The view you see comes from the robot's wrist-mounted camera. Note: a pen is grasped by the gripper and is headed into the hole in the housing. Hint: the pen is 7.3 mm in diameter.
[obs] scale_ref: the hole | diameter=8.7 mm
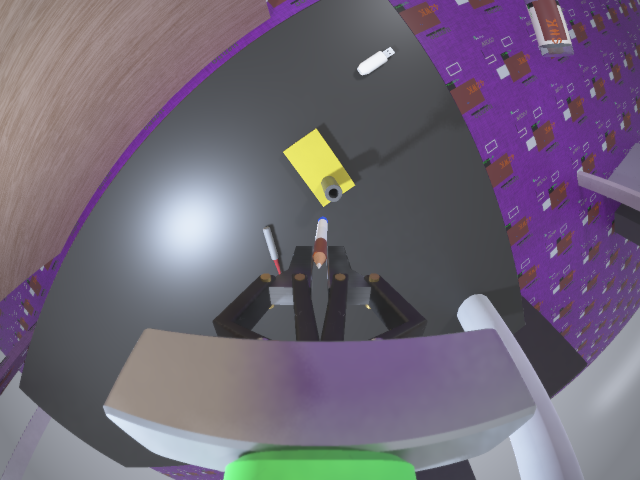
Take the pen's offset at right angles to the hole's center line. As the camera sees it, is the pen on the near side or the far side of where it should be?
the far side

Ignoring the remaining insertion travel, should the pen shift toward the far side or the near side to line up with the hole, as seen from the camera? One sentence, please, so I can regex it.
It should shift toward the near side.

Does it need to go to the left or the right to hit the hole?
right

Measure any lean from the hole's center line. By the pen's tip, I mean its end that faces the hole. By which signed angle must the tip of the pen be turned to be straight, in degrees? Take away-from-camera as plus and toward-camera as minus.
-8°

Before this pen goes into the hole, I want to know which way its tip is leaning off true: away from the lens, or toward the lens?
Away from the lens

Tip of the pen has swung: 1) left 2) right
2

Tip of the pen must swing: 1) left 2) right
1
